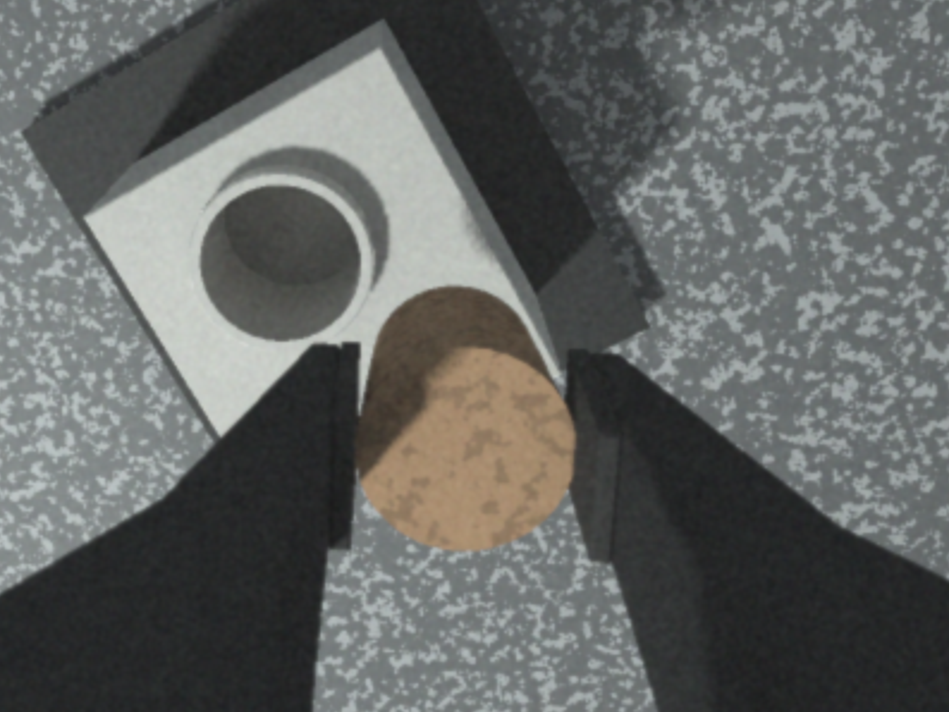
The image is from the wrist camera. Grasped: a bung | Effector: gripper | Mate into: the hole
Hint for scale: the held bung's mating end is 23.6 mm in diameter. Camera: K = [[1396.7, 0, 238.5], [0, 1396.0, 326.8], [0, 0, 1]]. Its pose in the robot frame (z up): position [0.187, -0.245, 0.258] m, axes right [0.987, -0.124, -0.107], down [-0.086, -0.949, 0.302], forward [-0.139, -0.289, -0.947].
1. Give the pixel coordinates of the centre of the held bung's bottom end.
(453, 363)

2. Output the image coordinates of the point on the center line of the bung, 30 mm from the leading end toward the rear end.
(463, 447)

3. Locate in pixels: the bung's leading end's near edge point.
(461, 285)

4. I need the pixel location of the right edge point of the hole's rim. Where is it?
(361, 270)

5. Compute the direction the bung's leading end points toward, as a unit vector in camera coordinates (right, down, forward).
[0.11, -0.30, 0.95]

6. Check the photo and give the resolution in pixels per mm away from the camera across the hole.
6.4

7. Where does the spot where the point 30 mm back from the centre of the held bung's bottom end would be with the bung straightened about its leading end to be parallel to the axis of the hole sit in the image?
(463, 448)

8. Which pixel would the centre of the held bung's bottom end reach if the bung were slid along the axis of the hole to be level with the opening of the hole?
(447, 316)

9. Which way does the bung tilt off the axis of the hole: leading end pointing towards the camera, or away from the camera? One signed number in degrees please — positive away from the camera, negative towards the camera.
0

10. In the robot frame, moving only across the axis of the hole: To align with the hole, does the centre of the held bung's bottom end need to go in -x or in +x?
-x

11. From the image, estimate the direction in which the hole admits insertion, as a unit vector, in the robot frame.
[0.00, 0.00, -1.00]

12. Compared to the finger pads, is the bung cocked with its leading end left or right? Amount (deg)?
0 degrees

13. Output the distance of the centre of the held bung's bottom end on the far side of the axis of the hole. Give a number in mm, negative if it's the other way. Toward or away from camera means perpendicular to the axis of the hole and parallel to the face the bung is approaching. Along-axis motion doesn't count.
6

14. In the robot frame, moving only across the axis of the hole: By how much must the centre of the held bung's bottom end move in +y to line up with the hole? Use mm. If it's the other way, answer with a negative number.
10

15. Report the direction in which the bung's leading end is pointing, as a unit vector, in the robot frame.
[0.00, -0.01, -1.00]

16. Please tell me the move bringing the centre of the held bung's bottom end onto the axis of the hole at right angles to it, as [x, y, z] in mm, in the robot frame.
[-24.1, 10.5, 0.0]
